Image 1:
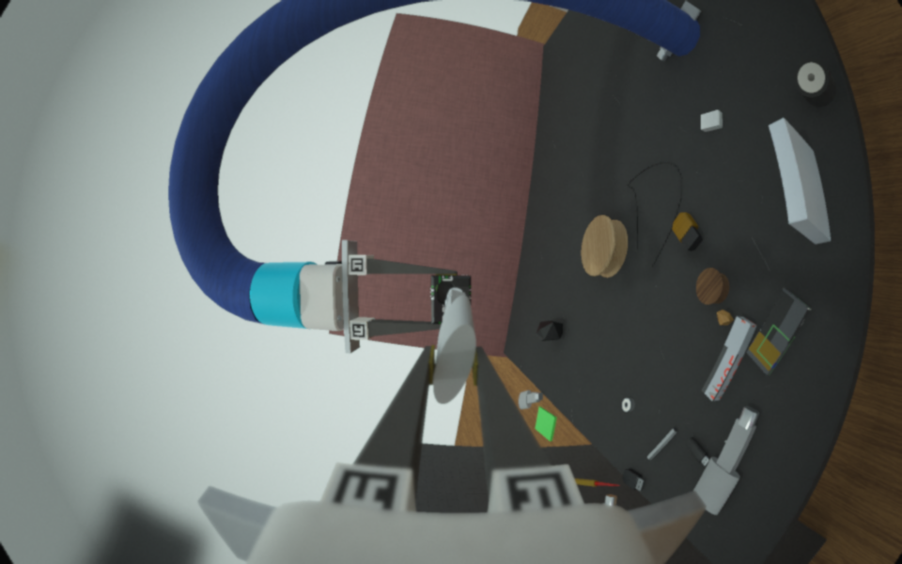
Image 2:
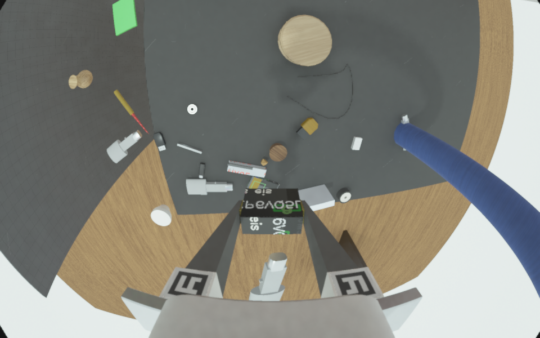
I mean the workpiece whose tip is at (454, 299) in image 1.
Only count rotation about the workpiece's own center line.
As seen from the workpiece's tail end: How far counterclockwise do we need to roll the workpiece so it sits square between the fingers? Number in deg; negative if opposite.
+15.9
